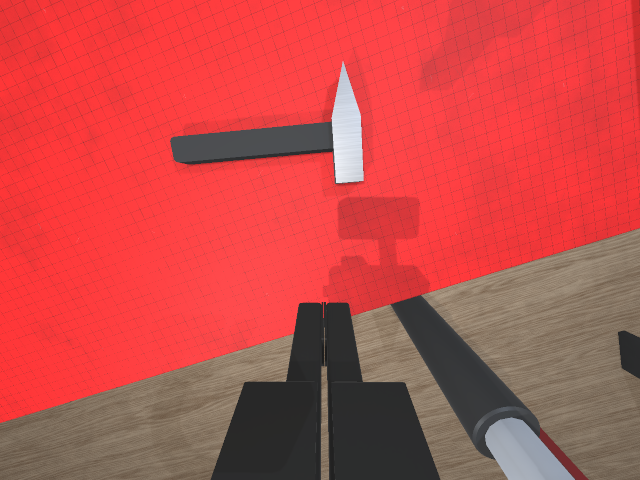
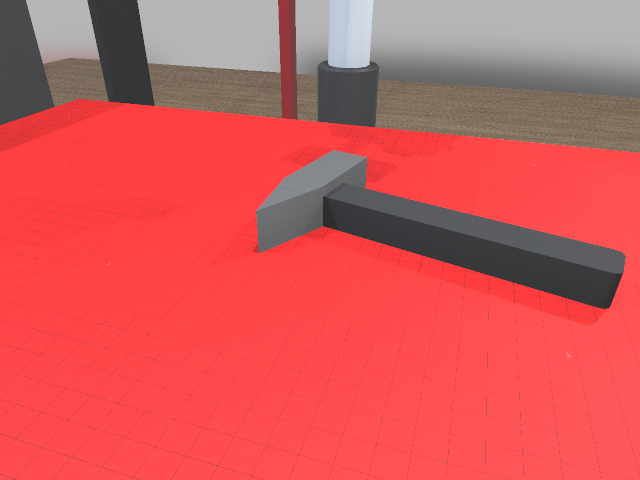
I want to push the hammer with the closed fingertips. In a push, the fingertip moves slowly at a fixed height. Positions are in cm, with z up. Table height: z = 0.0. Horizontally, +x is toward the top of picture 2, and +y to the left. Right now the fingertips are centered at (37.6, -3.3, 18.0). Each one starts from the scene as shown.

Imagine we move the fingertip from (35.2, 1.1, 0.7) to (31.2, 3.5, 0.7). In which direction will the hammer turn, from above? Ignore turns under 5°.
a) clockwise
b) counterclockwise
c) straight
c

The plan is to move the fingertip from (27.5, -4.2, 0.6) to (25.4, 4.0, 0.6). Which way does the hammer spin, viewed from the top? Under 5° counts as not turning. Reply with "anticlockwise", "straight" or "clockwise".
clockwise

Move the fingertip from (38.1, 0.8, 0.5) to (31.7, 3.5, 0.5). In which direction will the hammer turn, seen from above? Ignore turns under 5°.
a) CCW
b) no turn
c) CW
b
